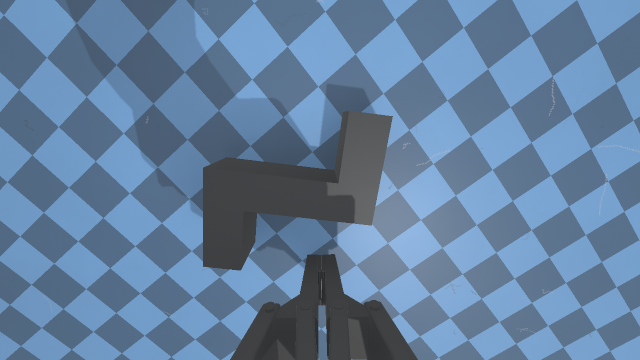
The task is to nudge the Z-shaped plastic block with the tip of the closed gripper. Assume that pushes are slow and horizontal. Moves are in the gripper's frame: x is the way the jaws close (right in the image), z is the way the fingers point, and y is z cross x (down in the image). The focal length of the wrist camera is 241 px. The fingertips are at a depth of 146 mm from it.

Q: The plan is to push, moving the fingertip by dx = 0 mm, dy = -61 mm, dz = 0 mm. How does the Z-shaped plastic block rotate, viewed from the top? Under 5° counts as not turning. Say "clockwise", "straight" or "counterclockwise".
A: counterclockwise
